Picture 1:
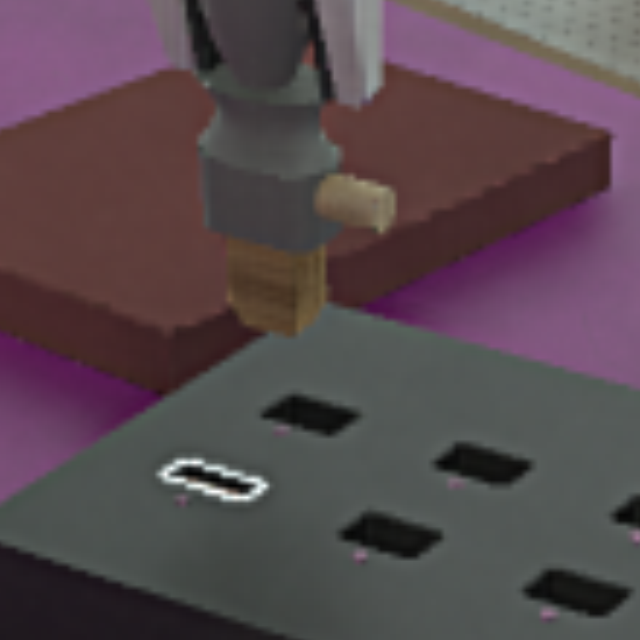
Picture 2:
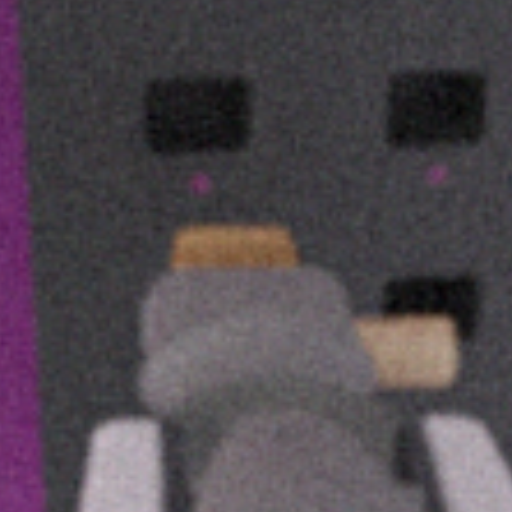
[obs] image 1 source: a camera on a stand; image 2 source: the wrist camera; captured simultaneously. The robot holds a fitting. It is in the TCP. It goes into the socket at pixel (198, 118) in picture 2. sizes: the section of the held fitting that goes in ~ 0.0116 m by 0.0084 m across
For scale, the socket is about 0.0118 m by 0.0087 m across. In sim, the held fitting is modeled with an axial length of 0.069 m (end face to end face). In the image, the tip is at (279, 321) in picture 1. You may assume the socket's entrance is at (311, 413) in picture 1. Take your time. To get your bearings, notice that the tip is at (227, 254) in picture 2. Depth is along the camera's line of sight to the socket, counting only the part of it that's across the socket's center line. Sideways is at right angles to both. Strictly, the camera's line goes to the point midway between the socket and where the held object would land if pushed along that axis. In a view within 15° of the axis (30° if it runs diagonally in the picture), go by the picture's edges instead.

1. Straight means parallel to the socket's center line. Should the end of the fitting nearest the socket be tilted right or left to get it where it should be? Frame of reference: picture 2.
left
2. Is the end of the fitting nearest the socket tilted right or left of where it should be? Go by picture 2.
right
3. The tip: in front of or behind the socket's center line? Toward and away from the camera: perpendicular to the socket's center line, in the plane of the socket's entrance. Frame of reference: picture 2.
Behind
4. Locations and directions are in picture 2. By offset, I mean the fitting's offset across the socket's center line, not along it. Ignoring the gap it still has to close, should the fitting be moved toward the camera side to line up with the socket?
Yes
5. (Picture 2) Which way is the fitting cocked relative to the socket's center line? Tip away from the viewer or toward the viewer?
Toward
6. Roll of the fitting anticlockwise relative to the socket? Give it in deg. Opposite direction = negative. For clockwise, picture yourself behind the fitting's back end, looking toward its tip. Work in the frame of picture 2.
-2
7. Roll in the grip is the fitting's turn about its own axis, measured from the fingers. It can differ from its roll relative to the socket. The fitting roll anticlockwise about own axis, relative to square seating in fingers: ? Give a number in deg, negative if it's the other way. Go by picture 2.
0
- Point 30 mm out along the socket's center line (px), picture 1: (317, 214)
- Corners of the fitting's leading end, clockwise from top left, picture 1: (241, 323), (267, 304), (317, 318), (292, 338)
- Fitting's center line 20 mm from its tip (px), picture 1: (271, 190)
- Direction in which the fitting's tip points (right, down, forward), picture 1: [0.03, 0.92, 0.39]
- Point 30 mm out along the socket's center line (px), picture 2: (233, 189)
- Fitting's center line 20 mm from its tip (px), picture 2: (251, 347)
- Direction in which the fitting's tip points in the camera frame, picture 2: [0.01, -0.47, 0.88]
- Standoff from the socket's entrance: 18.1 mm
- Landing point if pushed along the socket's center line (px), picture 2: (207, 205)
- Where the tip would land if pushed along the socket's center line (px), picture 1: (276, 442)
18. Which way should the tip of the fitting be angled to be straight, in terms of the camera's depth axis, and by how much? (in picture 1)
Toward the camera, 6°
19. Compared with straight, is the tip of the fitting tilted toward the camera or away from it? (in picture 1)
The tip is tilted 6° away from the camera.
